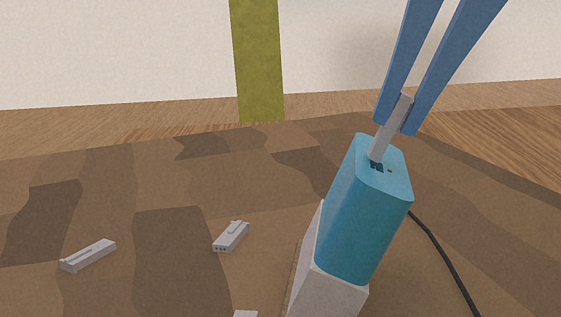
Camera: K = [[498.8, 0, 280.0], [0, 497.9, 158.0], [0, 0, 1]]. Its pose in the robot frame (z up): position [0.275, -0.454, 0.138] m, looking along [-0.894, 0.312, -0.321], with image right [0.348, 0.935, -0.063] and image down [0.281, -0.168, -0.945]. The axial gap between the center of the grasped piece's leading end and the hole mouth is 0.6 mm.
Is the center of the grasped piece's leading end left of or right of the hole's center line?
Left
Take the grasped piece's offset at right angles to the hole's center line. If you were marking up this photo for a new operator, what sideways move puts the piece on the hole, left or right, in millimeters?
Right, 3 mm
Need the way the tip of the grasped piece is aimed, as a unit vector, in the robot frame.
[-0.16, -0.44, -0.88]
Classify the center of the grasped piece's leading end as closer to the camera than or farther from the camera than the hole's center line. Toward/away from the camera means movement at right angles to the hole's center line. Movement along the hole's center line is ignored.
Farther
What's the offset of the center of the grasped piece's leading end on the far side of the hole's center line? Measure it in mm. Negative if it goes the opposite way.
5
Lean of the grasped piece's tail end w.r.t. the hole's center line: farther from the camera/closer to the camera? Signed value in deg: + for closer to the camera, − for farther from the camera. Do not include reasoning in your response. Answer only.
-5
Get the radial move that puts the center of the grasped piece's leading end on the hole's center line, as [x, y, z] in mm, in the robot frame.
[5.8, -0.9, -0.9]
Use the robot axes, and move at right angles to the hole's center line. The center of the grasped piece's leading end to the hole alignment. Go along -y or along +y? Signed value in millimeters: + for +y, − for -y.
-1
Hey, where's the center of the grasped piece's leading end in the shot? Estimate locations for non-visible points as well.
(372,157)
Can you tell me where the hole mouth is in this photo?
(376,165)
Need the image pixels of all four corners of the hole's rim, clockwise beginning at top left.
(369,158), (382,163), (383,173), (370,167)
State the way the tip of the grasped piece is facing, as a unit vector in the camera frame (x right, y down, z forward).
[-0.41, 0.86, 0.28]
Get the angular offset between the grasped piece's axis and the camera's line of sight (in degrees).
78
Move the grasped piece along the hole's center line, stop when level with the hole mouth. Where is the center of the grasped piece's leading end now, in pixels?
(371,159)
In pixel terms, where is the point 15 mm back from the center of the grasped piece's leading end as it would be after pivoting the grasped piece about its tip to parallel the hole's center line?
(388,125)
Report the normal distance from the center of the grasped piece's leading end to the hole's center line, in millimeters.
6
